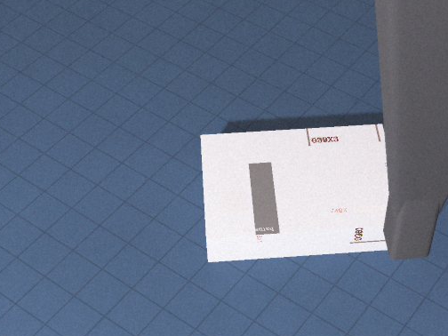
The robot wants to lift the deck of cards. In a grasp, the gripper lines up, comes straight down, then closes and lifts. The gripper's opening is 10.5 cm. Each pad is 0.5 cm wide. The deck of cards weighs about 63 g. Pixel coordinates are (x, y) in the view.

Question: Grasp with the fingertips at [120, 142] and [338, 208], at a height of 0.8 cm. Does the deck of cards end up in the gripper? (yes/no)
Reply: no
